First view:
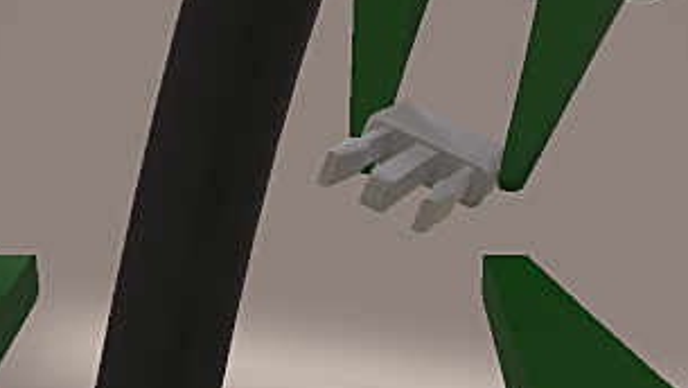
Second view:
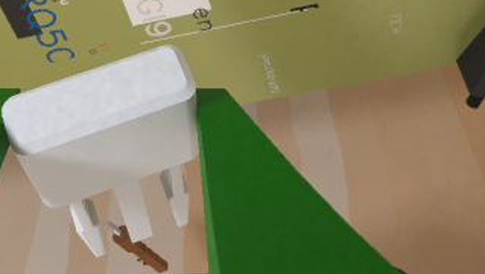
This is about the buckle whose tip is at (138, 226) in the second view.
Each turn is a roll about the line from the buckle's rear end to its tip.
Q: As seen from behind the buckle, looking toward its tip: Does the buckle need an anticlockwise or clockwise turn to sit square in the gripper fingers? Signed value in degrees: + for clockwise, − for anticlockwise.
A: +19.5

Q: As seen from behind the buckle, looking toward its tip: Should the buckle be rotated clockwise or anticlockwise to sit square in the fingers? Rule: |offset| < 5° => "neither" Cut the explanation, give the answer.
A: clockwise

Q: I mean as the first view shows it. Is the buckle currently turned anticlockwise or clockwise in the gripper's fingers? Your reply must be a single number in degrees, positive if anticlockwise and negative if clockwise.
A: -19.5
